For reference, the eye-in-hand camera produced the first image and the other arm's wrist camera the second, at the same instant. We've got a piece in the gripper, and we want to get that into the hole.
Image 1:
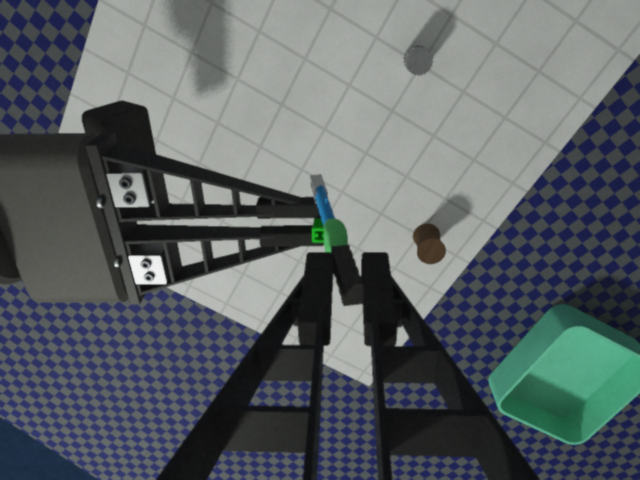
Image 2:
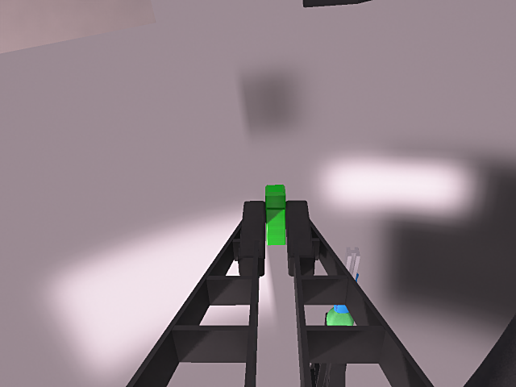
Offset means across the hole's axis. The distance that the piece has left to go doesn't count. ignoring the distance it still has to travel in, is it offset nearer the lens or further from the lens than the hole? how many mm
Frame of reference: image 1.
nearer the lens, 31.2 mm
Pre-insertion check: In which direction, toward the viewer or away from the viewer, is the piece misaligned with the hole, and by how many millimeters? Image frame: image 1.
Toward the viewer, 31.2 mm
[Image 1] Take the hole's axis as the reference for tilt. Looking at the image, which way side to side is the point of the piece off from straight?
Left
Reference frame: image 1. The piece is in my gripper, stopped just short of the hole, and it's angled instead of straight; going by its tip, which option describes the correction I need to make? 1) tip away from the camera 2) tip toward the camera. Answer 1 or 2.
2
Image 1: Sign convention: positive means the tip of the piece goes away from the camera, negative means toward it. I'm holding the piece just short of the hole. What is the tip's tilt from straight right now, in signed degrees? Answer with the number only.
2
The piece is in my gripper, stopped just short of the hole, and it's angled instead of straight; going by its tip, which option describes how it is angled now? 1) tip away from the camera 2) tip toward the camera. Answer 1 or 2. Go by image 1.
1
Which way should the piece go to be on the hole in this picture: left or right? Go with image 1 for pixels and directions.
right
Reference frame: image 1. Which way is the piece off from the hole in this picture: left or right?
left
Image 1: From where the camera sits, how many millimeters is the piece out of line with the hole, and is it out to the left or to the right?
5.8 mm, to the left
